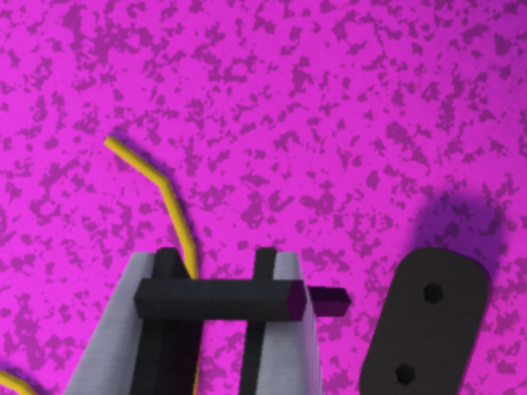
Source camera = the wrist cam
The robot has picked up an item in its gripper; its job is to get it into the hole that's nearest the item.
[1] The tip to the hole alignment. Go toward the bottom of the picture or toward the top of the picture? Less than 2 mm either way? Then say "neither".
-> down
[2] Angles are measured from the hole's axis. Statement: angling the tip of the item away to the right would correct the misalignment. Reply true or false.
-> false
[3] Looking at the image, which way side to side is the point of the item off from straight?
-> Right
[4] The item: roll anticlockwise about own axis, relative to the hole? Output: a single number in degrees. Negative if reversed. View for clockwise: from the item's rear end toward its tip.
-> +19
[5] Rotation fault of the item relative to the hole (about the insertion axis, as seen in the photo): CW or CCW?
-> CCW
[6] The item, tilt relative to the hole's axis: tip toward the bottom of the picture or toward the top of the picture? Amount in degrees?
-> down, 3°
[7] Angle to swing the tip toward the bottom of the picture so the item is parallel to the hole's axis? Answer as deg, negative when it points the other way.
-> -3
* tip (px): [337, 301]
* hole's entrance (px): [432, 292]
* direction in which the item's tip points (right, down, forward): [0.31, 0.17, 0.94]
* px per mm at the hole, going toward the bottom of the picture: 4.6
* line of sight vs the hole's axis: 8°
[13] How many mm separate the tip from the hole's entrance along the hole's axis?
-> Can't tell exactly from nearly end-on: about 82 to 105 mm. A look from the side would help.
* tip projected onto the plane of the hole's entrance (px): [429, 280]
